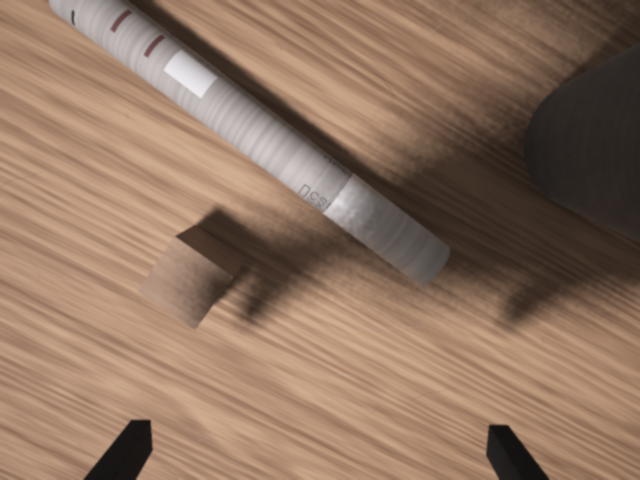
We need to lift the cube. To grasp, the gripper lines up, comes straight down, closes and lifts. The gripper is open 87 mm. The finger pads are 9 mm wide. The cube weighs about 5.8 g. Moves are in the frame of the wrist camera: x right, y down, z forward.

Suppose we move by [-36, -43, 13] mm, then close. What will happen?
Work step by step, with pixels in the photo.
Open fingertips: [44, 265] and [344, 269]
Their height above the table: 27 mm
Way in: clear.
Between the pads: nothing. They close 6 mm short of it.
Answer: The fingers miss it, and close on air.
